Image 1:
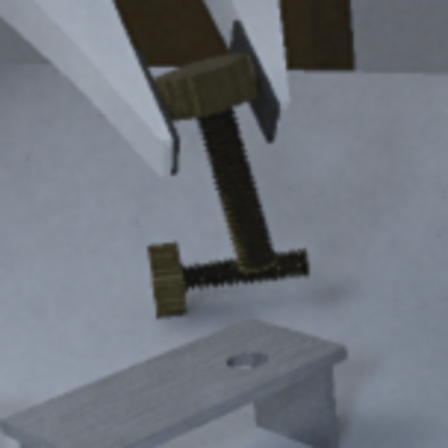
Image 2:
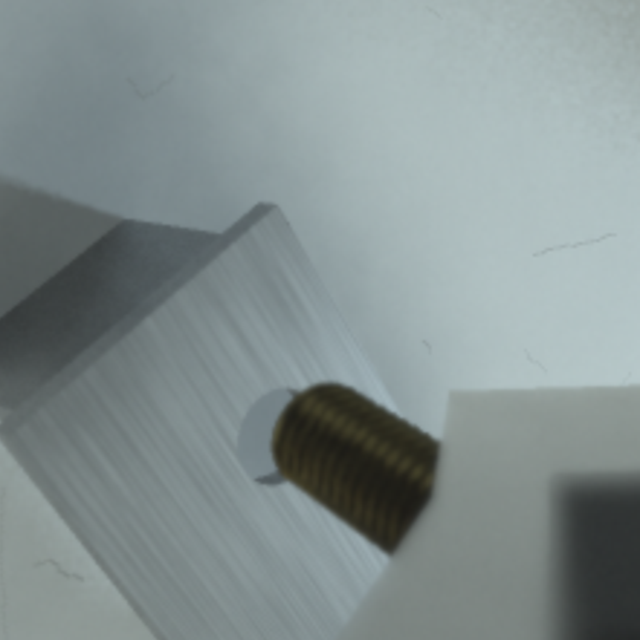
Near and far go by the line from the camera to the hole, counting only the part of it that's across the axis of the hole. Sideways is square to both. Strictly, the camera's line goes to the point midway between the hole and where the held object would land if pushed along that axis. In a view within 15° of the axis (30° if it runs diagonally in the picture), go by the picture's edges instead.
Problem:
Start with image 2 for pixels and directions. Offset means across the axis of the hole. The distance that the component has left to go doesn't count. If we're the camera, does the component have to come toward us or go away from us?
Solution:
away from us
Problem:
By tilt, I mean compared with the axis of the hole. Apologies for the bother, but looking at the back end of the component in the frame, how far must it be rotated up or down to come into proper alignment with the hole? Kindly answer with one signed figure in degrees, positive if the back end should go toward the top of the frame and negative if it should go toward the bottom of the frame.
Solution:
+10°
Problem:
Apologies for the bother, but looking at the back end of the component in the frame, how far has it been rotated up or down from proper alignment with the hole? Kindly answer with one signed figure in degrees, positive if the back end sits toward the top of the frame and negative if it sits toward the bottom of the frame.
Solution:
-10°
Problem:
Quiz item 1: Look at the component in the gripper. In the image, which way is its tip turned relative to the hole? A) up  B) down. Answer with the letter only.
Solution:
A
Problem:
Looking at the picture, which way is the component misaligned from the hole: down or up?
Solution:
Up
